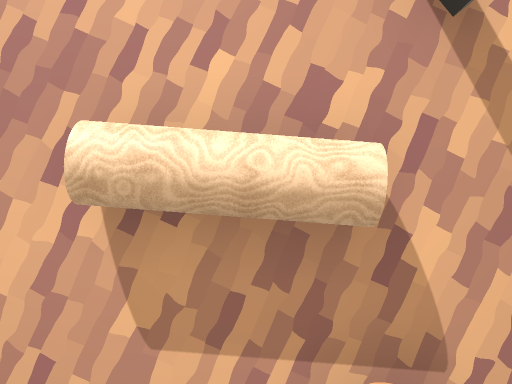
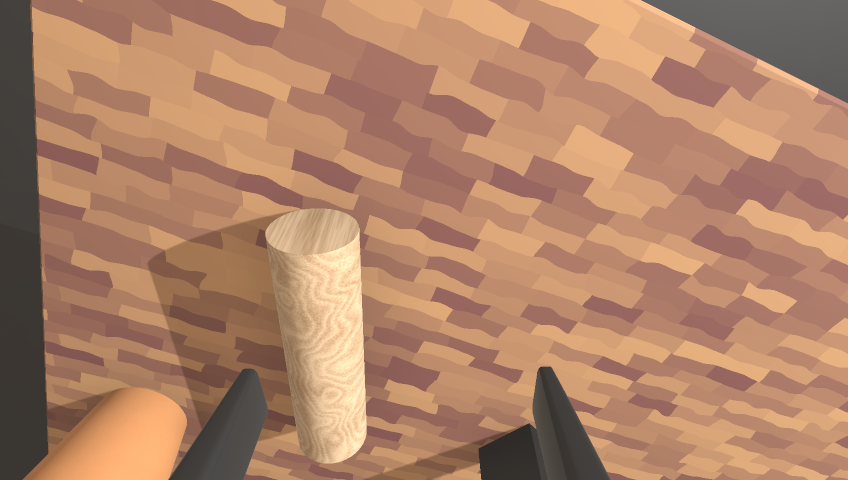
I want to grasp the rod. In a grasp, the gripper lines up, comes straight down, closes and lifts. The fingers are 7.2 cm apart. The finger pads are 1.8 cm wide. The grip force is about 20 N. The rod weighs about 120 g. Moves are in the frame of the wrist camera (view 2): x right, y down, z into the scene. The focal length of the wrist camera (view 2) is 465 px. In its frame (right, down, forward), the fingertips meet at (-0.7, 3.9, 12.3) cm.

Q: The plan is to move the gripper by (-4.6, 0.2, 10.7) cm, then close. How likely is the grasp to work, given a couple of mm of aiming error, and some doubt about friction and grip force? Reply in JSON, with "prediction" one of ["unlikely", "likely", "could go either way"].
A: {"prediction": "could go either way"}
